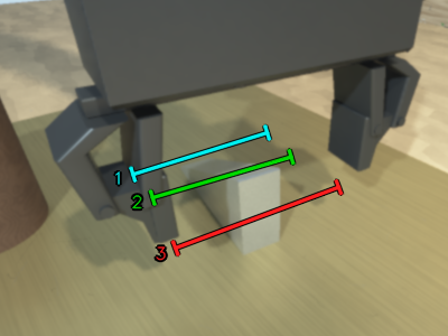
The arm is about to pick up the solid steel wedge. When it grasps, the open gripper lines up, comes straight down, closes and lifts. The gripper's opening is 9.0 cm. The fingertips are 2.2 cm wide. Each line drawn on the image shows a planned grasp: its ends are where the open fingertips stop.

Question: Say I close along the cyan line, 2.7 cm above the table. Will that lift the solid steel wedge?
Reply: No.
